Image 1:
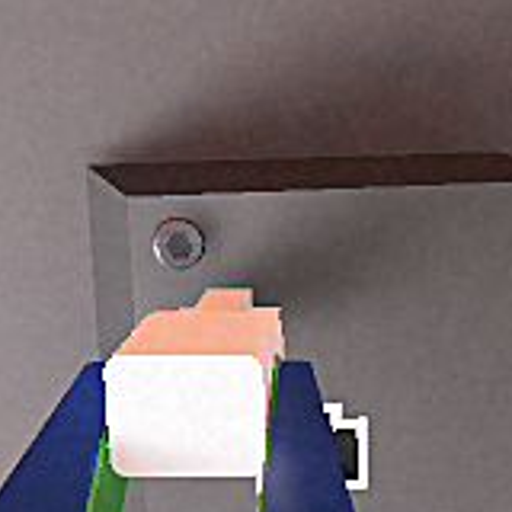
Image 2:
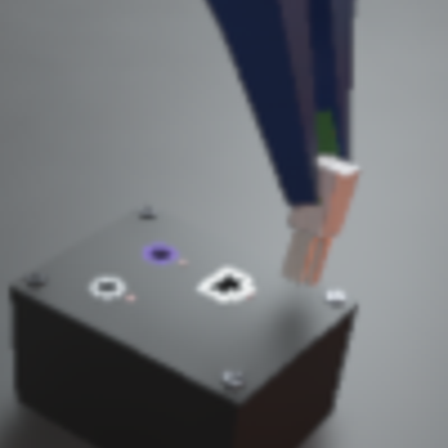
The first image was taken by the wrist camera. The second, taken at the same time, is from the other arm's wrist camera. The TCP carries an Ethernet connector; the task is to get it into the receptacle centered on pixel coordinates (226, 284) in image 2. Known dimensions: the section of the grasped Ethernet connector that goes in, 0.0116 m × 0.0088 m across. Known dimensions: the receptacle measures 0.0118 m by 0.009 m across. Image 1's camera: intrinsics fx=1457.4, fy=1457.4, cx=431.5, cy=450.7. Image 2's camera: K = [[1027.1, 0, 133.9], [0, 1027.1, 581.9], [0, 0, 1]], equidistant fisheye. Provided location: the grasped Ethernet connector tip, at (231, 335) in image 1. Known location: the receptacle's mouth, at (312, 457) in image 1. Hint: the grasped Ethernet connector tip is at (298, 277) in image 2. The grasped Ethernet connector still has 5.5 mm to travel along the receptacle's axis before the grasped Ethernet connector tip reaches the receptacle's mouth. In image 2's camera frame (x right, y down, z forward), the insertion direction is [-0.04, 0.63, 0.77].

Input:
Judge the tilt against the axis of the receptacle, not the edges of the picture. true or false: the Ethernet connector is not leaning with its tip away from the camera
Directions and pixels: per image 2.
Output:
true
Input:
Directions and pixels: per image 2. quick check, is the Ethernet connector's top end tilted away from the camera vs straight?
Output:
yes
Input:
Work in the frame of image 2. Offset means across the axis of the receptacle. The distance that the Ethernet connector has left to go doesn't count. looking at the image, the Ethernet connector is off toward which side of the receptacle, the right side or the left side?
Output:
the right side
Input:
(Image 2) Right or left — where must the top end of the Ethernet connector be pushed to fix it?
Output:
It must be pushed to the left.
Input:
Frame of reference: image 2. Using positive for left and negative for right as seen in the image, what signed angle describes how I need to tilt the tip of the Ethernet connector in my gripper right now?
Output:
-8°
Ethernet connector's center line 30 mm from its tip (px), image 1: (194, 402)
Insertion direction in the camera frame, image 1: [-0.32, -0.26, 0.91]
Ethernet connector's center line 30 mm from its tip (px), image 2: (328, 181)
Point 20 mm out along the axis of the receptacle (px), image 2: (232, 226)
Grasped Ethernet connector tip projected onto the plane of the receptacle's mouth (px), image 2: (295, 293)
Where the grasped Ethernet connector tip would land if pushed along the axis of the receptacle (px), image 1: (222, 326)
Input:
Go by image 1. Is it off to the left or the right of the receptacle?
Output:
left
